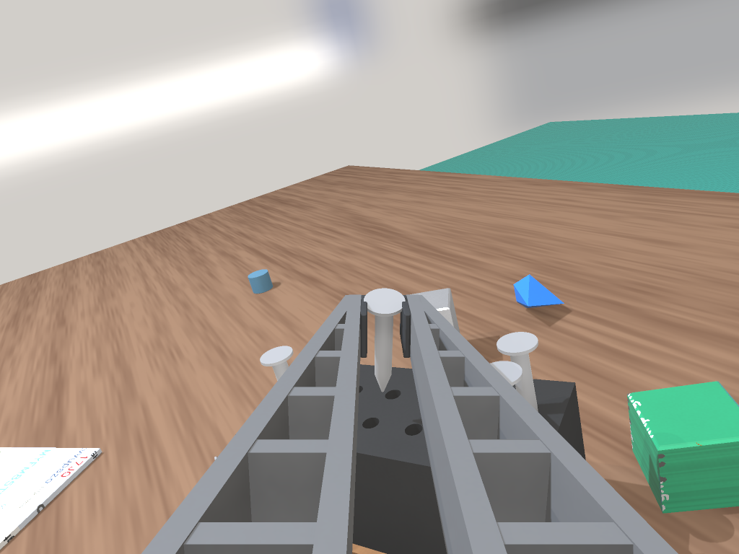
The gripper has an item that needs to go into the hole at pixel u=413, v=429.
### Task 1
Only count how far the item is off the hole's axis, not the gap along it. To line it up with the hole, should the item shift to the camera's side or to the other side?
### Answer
the camera's side

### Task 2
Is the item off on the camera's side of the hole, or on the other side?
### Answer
the other side

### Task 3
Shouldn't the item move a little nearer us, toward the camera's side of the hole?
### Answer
Yes

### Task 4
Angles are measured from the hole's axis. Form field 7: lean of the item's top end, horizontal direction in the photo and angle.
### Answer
Right, 12°

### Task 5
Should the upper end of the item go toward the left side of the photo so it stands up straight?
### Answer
Yes

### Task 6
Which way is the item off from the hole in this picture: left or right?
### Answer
left

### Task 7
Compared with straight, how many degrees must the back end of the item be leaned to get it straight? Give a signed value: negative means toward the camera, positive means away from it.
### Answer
+16°

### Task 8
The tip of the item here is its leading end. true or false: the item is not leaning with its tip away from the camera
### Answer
false

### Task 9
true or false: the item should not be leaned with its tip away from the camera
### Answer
true
